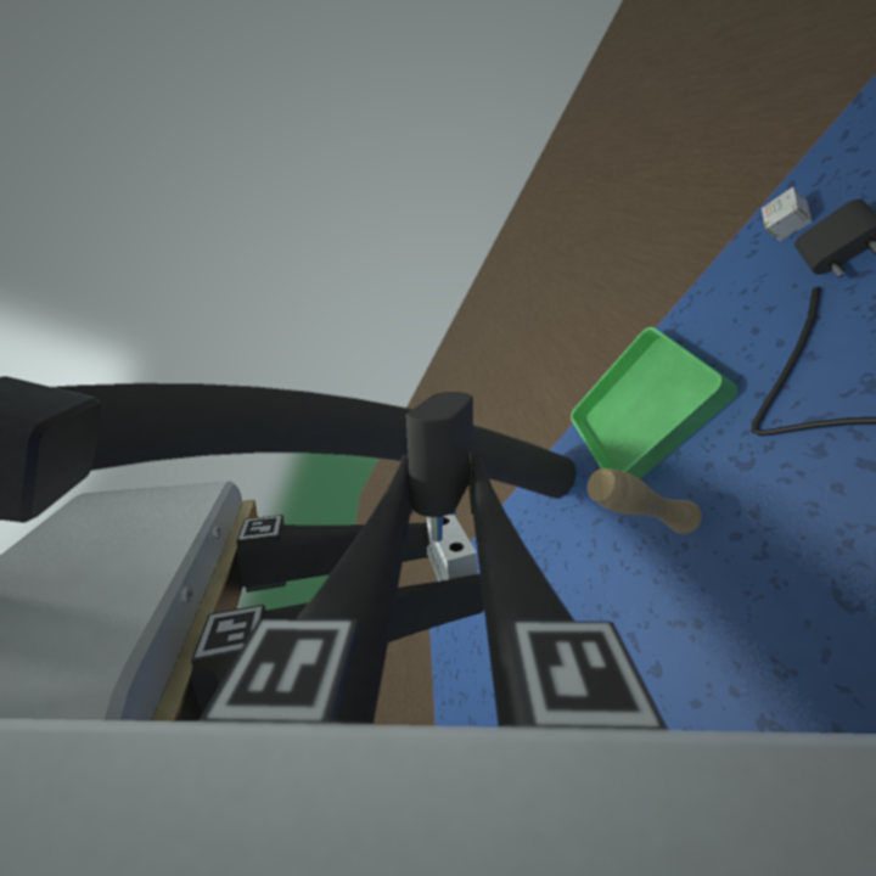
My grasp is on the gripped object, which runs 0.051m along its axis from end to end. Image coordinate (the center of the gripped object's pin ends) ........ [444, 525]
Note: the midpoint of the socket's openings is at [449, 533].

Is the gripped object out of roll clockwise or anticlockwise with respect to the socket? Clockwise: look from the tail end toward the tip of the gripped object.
clockwise
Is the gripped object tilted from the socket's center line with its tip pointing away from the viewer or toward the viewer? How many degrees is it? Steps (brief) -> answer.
If it were straight, the gripped object would be seen about 53° from end-on
It's seen about 56° from end-on
Its tail end leans 56 - 53 = 3° away from the viewer, so its tip points toward the viewer
Answer: toward, 3 degrees
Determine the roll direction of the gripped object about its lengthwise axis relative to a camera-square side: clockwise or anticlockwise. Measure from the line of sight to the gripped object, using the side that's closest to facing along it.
clockwise
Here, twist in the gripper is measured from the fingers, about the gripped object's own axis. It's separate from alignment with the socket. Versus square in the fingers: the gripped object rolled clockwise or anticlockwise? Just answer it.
clockwise
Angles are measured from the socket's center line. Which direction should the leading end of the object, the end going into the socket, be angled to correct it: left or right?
right
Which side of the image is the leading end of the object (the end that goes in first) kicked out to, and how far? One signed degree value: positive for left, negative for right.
4°
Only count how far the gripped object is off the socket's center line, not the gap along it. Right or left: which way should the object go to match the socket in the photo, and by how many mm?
Right, 1.6 mm
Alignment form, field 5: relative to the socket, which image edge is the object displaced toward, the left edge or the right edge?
Left edge
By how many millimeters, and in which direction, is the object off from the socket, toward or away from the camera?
7.6 mm toward the camera
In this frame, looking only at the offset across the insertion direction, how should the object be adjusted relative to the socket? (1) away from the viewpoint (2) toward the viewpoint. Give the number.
1
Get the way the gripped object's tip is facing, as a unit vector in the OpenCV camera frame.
[0.03, 0.94, 0.35]
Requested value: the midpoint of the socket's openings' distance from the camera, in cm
16.0 cm
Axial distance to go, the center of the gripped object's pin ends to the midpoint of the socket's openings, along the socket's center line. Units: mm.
9.9 mm
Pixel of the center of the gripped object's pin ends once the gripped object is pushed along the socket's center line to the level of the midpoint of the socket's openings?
[446, 545]
